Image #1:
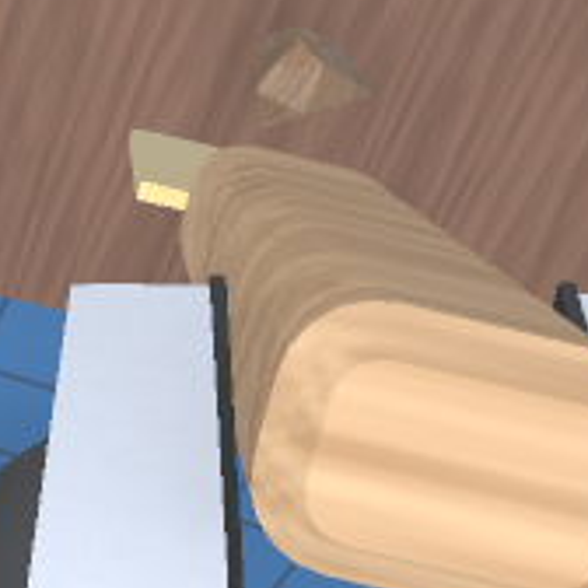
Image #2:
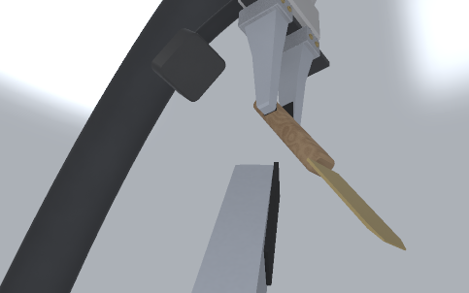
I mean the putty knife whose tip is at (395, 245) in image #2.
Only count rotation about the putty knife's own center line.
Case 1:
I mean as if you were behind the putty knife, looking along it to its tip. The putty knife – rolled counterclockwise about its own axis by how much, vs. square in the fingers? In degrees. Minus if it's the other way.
-12
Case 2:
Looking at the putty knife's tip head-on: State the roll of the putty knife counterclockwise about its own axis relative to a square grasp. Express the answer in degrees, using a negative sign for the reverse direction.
12
